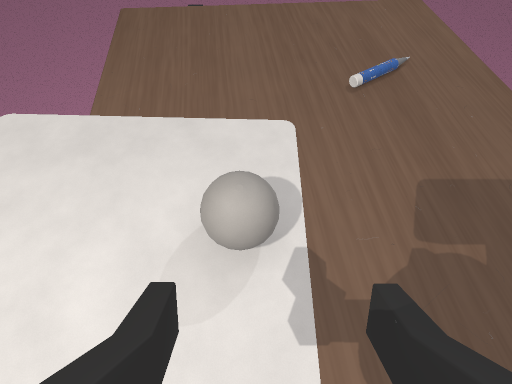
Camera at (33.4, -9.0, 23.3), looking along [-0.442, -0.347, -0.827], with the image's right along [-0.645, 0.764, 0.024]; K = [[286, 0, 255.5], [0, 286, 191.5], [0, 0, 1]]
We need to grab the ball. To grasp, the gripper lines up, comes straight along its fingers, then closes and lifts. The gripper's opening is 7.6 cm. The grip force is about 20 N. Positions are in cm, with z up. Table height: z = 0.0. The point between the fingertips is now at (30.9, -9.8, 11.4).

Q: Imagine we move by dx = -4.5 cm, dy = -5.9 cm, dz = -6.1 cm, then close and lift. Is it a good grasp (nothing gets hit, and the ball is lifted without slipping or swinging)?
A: No.

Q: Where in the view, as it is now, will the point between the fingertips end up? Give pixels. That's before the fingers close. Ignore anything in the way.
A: (240, 220)

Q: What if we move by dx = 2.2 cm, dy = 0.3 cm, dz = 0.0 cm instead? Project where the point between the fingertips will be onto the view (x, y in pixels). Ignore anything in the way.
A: (242, 364)

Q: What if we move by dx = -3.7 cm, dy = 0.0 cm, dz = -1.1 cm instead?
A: (319, 252)
